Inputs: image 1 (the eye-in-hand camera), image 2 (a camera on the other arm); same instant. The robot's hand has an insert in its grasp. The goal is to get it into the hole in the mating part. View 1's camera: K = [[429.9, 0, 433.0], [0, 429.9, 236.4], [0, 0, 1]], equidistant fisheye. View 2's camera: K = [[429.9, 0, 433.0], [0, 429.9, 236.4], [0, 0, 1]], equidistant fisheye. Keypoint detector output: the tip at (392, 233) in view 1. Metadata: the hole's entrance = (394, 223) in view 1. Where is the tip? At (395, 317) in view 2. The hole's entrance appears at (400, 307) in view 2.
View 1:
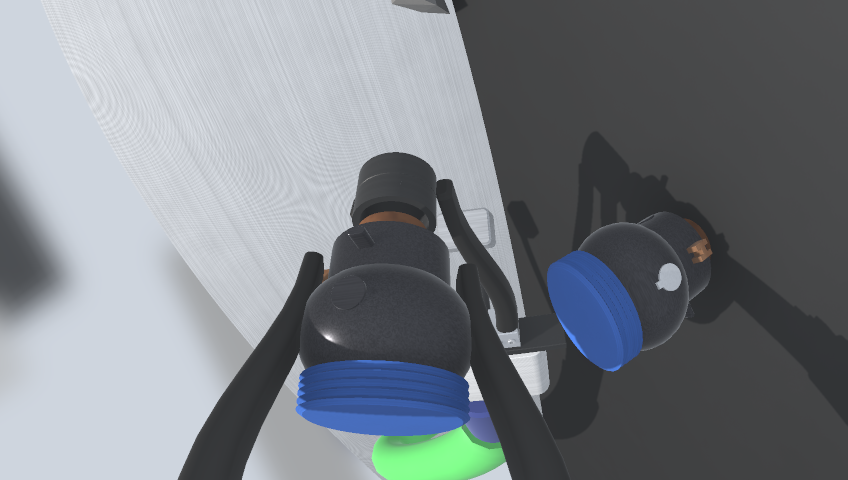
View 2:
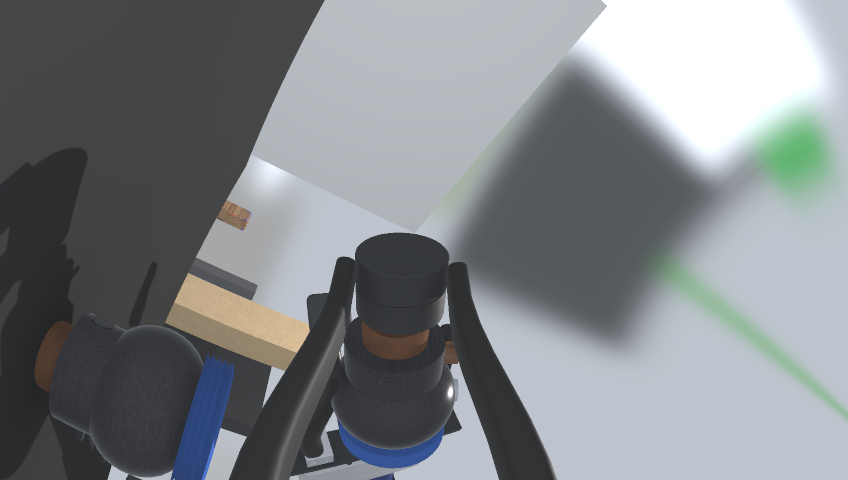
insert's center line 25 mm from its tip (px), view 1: (388, 291)
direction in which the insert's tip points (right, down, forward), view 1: [0.00, -0.81, 0.59]
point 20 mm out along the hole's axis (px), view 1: (390, 266)
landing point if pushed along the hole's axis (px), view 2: (396, 300)
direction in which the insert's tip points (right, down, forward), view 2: [0.09, -0.90, -0.43]
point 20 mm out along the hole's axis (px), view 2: (398, 347)

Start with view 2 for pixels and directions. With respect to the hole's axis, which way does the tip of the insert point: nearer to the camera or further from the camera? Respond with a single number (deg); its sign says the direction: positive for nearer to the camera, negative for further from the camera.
0

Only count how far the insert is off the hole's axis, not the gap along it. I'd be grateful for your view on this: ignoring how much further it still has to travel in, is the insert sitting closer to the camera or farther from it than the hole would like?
farther

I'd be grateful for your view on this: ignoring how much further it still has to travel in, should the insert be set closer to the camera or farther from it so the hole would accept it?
closer

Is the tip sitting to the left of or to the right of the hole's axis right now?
left

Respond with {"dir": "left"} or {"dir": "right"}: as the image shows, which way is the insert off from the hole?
{"dir": "left"}
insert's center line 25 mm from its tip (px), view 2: (393, 362)
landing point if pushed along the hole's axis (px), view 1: (393, 216)
